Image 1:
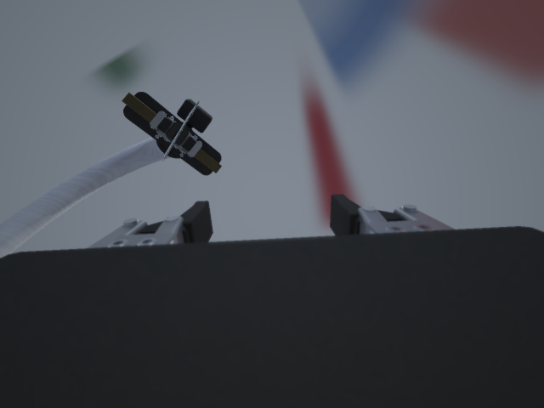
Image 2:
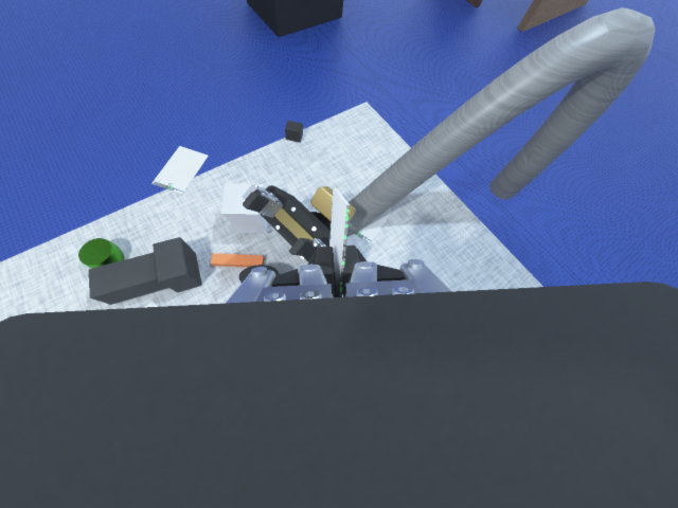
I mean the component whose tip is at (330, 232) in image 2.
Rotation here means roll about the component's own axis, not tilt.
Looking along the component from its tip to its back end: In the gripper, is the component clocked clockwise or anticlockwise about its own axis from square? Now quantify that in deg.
7° anticlockwise
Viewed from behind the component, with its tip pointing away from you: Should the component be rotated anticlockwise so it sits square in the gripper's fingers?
yes
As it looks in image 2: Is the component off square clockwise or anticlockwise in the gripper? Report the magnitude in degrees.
7° clockwise
